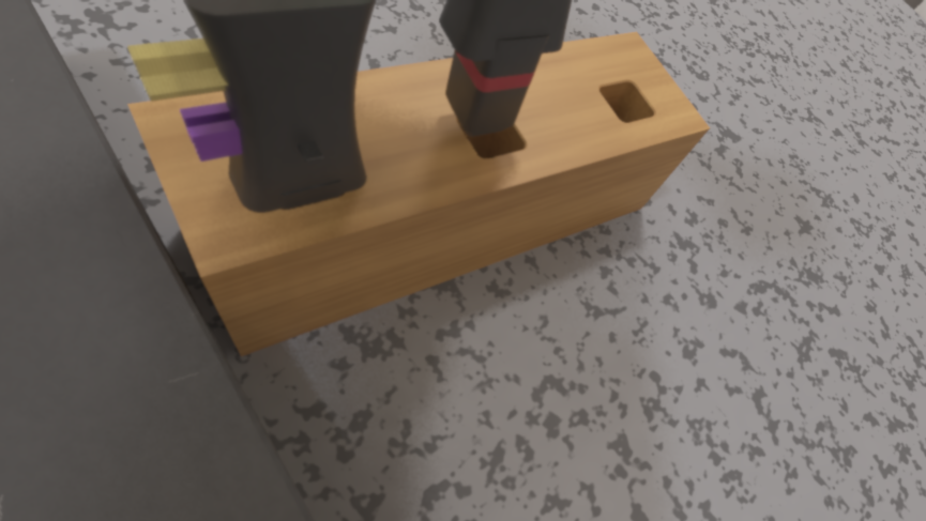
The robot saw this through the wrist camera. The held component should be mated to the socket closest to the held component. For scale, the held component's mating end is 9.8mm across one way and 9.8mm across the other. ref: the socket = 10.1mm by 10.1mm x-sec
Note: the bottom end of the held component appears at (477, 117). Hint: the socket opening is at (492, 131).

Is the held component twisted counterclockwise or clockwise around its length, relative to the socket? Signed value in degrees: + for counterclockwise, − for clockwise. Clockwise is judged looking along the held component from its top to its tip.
-2
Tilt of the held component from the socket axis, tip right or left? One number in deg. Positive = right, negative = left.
0
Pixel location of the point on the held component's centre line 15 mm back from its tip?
(500, 43)
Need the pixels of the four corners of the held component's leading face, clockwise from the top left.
(448, 103), (486, 98), (505, 130), (467, 137)
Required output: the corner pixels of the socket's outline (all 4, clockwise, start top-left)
(454, 115), (502, 105), (528, 147), (481, 159)
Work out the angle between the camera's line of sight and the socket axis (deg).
46
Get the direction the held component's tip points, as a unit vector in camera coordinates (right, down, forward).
[-0.31, 0.42, 0.86]
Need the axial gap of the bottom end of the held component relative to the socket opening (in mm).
2
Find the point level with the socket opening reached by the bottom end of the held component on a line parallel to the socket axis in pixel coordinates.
(474, 126)
